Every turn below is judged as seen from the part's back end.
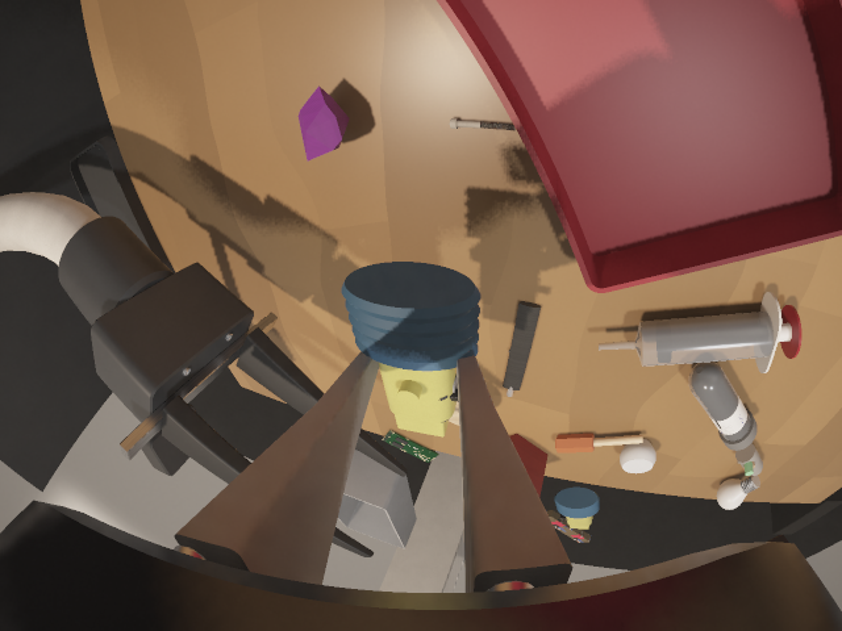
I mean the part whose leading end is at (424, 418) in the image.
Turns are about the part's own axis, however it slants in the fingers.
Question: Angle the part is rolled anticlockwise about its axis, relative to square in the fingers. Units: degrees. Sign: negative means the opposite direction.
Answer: -13
